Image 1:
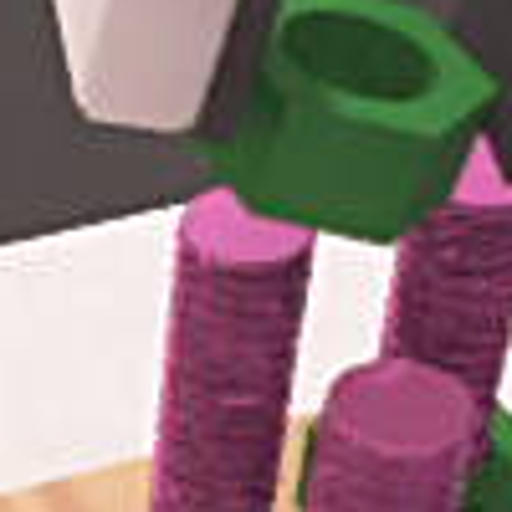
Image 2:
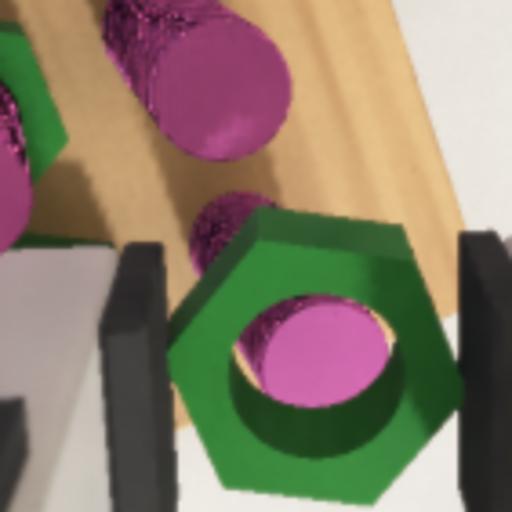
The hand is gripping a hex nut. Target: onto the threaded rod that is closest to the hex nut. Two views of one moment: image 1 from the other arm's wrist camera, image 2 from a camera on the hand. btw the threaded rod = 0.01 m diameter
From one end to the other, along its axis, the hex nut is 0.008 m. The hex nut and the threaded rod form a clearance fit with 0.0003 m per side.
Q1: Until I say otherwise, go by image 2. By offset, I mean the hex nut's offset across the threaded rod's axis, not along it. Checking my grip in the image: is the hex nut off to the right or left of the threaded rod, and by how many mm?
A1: Left, 2.9 mm
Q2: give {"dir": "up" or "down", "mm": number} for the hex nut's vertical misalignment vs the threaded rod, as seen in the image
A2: {"dir": "up", "mm": 5.5}
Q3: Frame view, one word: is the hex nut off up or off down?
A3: up
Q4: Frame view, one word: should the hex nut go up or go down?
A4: down
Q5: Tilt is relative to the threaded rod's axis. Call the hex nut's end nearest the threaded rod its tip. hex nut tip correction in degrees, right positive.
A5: -11
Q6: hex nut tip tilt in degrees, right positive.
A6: 11
